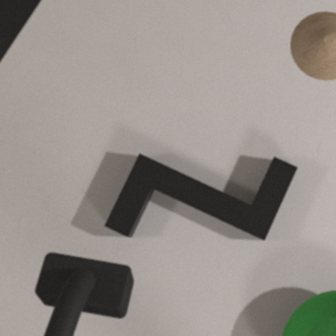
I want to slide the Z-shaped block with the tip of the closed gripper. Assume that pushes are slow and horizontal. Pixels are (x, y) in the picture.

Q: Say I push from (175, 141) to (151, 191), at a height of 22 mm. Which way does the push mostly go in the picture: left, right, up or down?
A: down

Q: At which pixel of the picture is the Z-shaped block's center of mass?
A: (202, 197)

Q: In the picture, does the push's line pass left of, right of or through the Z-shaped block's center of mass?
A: Left of it

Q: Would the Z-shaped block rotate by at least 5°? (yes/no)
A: yes
